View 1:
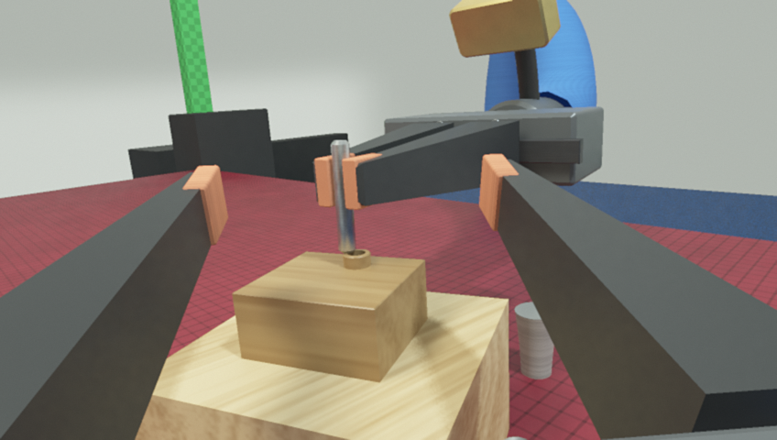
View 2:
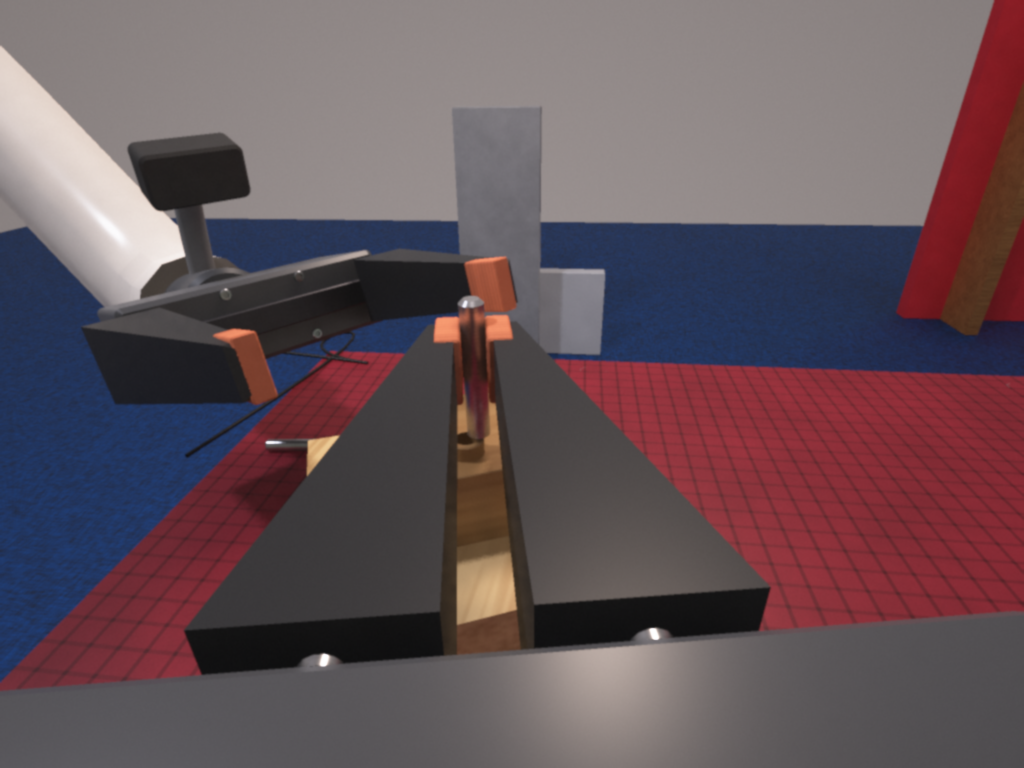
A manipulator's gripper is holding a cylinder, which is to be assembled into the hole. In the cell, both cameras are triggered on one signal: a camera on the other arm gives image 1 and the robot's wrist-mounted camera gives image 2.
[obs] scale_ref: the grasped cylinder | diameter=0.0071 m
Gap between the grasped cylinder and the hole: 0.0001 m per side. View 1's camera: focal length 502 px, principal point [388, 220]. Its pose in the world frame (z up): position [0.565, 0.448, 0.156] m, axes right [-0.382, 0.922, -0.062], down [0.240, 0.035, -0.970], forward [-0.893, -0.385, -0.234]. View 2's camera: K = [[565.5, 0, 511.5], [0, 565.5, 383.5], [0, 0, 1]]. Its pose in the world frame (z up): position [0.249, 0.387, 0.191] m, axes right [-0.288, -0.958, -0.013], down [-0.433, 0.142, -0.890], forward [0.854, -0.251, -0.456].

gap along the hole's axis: 0.2 mm
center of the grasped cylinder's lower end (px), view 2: [479, 436]
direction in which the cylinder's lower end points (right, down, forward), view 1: [0.05, 0.97, 0.24]

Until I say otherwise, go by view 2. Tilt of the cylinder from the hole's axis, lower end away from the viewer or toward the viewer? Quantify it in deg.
0°

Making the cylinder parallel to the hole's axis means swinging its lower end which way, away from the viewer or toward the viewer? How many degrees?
0°
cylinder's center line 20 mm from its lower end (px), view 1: [344, 203]
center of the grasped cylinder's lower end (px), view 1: [347, 251]
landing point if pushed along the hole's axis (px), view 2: [479, 436]
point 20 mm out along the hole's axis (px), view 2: [462, 380]
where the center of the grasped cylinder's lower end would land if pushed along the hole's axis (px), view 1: [347, 252]
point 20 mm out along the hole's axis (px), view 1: [352, 204]
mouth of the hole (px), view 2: [466, 438]
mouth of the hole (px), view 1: [356, 252]
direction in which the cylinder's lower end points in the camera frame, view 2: [0.03, 0.89, 0.46]

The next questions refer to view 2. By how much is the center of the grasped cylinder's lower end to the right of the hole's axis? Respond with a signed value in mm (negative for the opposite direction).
4.0

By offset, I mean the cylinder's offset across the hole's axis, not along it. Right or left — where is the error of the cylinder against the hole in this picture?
Right
